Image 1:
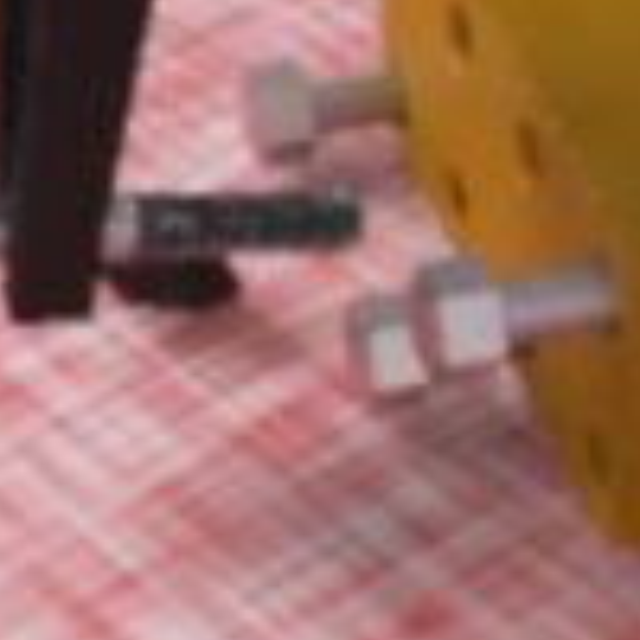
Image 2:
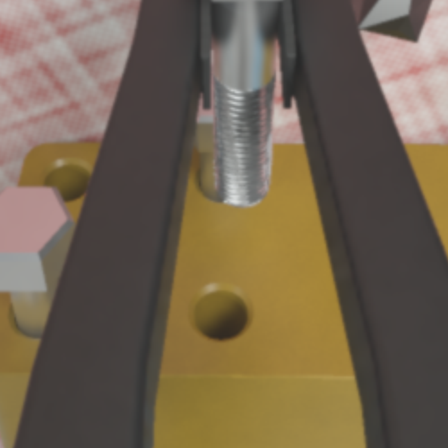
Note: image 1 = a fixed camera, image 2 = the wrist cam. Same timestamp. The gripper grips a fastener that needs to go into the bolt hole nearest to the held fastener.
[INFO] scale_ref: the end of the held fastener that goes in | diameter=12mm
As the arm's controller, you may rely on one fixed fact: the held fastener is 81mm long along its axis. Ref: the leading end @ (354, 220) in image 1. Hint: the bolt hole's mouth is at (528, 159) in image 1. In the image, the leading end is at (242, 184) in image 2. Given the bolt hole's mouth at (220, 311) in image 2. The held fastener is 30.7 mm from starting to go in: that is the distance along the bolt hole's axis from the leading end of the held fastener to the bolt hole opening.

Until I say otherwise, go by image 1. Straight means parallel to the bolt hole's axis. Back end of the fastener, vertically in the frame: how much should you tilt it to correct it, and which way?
8°, down
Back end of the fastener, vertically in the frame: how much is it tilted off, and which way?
8°, up
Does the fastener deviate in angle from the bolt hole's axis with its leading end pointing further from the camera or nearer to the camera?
further
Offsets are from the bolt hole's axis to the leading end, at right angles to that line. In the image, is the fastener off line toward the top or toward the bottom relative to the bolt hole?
Toward the bottom
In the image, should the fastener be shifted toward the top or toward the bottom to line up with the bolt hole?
Toward the top
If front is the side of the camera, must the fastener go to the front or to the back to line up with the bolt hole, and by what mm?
To the front, 10.2 mm.
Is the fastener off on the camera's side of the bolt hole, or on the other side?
the other side
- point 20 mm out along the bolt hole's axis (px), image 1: (420, 177)
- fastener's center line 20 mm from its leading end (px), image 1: (246, 223)
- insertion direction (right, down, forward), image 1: [0.96, -0.18, 0.21]
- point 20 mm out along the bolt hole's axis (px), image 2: (219, 256)
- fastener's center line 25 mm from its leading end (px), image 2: (243, 117)
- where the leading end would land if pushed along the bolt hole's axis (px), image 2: (242, 271)
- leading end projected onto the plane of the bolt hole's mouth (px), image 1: (518, 192)
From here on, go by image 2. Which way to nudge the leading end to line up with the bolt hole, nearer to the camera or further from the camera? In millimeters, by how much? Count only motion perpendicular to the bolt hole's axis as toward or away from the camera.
10.4 mm nearer
